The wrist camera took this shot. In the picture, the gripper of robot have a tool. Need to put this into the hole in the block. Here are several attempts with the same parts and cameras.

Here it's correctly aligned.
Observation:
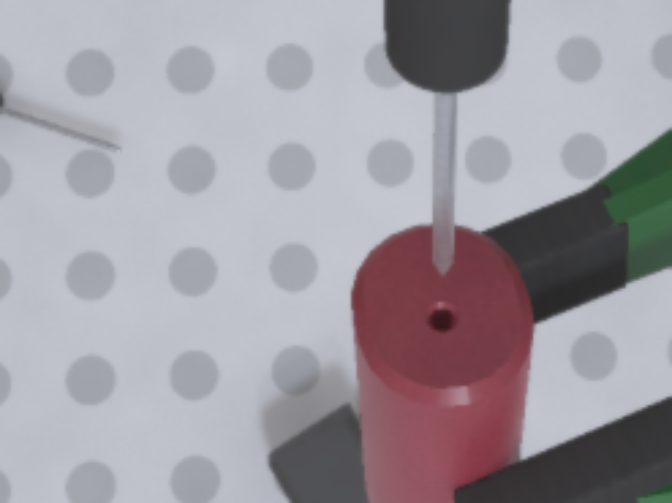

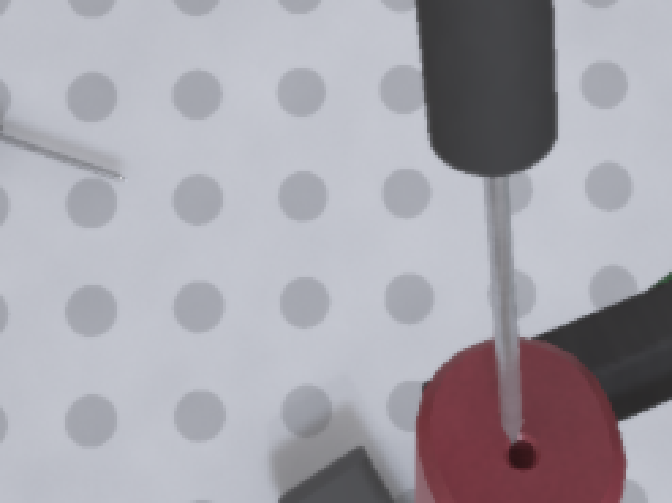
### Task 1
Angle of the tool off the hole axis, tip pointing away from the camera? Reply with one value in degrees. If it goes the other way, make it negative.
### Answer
-13
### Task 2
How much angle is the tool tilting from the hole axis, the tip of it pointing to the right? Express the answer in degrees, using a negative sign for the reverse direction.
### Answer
7
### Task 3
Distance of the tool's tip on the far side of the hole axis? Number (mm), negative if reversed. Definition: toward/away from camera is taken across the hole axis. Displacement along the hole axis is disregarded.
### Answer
0.4
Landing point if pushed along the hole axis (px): (512, 446)

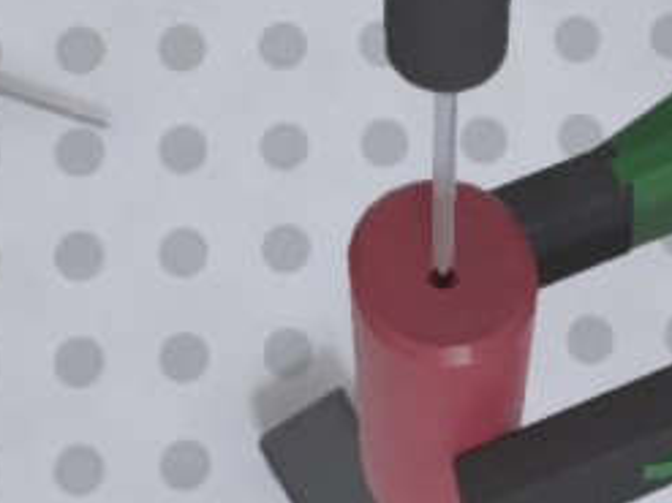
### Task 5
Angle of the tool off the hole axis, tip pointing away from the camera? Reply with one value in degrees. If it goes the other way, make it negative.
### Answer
0
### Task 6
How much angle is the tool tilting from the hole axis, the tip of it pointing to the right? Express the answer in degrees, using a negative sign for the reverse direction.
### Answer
0
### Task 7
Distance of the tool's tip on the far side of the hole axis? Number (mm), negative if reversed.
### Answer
-0.1
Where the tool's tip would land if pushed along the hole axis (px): (442, 275)

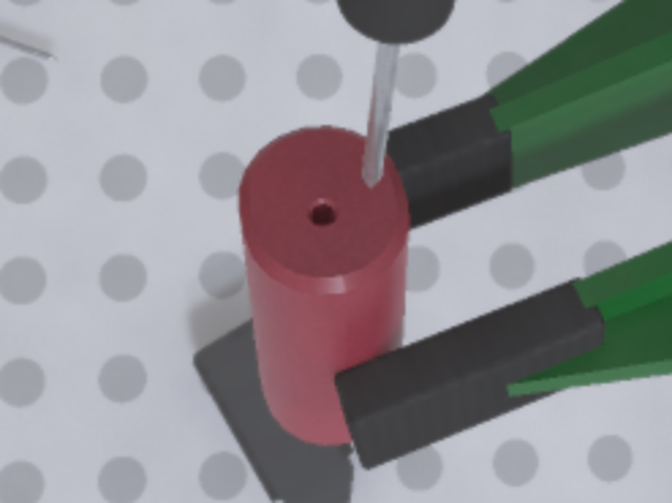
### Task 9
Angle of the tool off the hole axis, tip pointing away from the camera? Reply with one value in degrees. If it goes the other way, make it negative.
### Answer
4
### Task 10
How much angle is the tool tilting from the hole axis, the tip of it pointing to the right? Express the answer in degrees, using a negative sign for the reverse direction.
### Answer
-3
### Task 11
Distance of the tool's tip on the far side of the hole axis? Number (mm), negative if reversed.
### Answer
-3.3
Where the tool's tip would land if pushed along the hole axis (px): (369, 241)

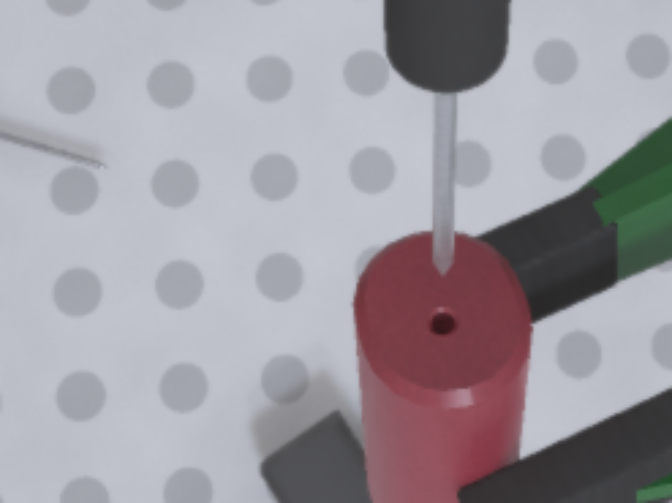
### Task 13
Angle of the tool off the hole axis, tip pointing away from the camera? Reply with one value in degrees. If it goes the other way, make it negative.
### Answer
0
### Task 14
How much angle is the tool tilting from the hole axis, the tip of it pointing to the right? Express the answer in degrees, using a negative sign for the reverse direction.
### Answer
0
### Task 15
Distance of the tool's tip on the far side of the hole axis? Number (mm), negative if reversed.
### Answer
-1.6
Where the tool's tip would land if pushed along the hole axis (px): (442, 337)

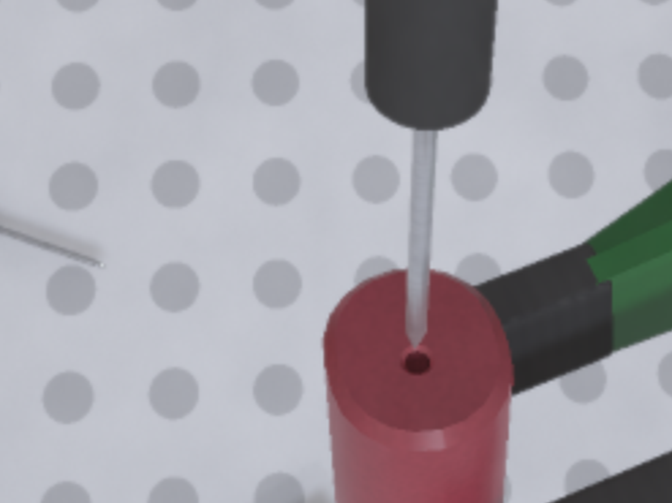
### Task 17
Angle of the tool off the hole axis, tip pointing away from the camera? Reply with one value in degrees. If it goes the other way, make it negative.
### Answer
0
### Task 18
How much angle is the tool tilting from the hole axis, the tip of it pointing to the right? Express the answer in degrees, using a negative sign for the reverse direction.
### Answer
-2
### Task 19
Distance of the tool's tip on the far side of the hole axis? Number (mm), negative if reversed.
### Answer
-2.3
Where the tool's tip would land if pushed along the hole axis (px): (415, 383)

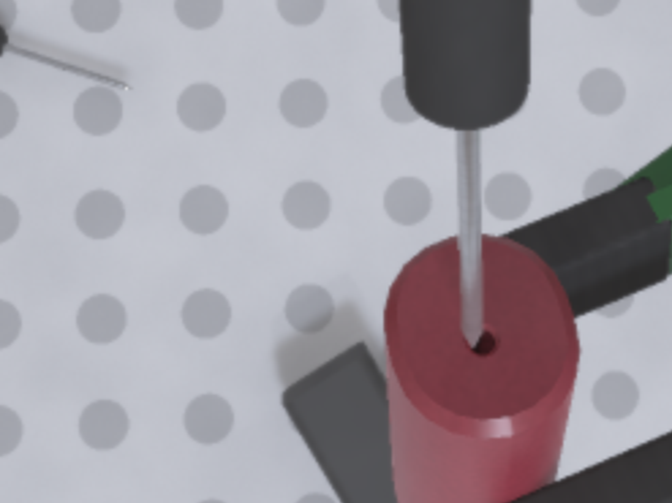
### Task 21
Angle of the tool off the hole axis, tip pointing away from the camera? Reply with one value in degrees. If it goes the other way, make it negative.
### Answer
-10
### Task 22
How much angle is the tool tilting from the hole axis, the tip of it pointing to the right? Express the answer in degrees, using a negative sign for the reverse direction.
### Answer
3
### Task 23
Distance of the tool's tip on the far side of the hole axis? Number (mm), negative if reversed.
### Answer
-1.1
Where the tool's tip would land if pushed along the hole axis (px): (472, 351)

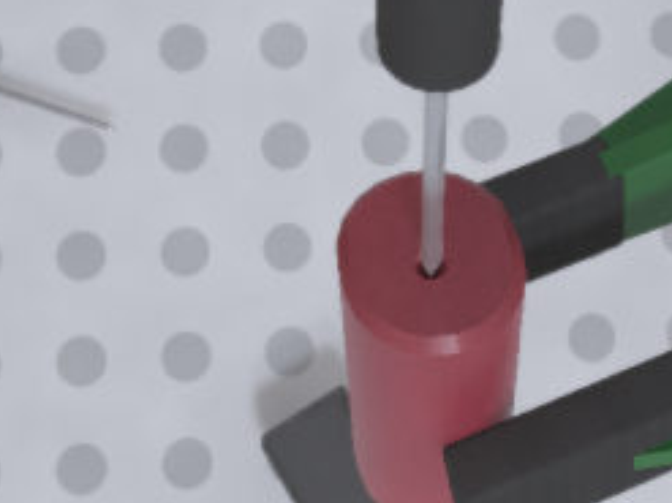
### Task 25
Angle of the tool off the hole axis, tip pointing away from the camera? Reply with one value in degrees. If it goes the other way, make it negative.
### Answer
0
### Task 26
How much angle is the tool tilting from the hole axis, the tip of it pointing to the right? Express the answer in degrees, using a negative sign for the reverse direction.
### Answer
-1
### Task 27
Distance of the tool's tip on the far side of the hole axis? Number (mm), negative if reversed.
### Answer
-1.1
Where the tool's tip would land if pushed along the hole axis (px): (430, 275)
